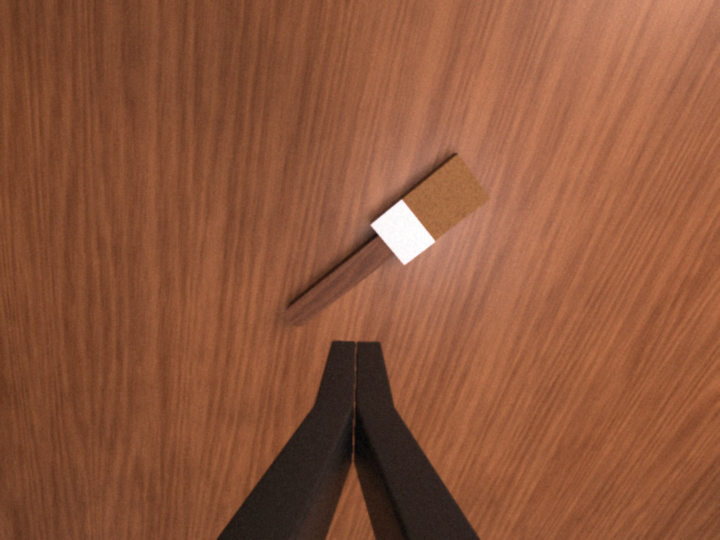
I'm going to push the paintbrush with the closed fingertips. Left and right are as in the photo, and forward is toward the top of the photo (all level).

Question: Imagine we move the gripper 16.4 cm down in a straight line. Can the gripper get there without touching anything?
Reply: No
